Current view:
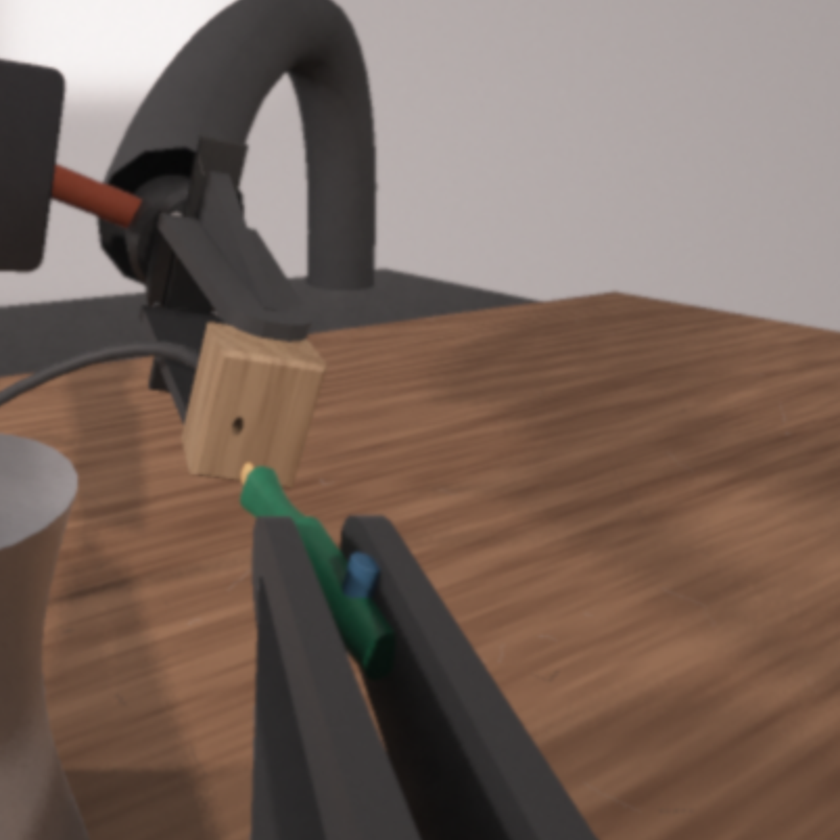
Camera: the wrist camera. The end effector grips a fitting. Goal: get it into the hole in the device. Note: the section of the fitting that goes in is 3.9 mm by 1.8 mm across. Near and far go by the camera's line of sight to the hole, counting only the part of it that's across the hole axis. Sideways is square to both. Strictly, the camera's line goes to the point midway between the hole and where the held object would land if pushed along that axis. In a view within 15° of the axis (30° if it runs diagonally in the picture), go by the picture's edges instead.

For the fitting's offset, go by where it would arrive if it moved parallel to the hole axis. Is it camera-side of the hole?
Yes.
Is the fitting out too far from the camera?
No
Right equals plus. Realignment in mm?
1.6 mm
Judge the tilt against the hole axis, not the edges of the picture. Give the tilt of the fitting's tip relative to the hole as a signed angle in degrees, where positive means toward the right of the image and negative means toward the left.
-10°
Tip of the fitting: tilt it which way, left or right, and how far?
10° to the right
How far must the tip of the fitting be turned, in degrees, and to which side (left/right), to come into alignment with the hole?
10 degrees, right
